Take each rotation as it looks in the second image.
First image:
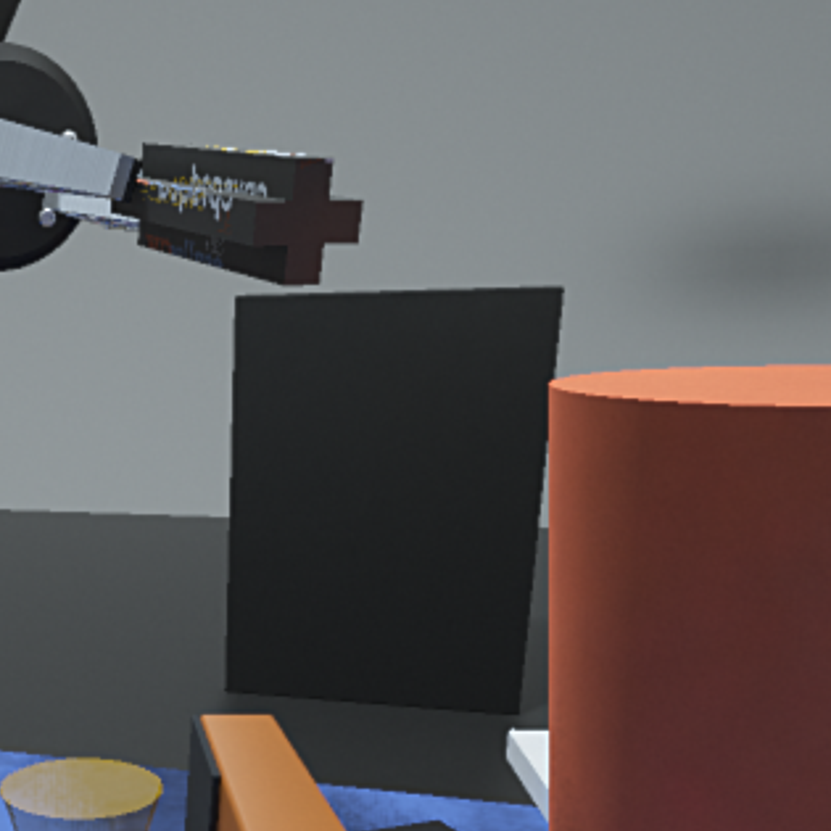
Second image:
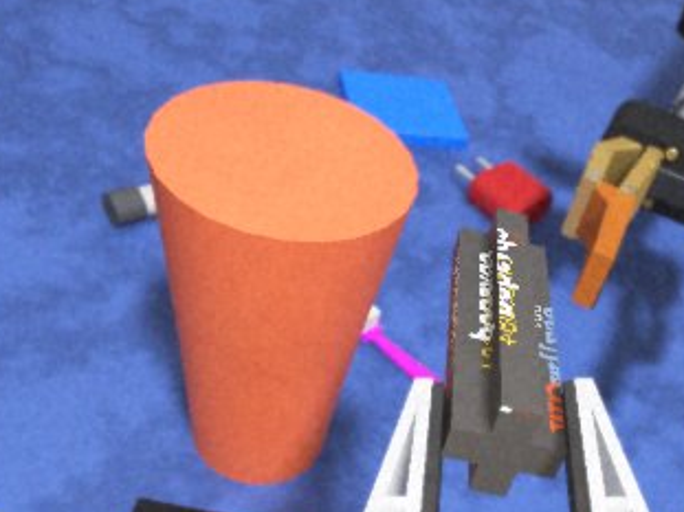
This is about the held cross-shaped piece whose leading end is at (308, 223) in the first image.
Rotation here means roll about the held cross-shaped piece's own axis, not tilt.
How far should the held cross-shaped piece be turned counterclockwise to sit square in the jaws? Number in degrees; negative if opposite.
16.5
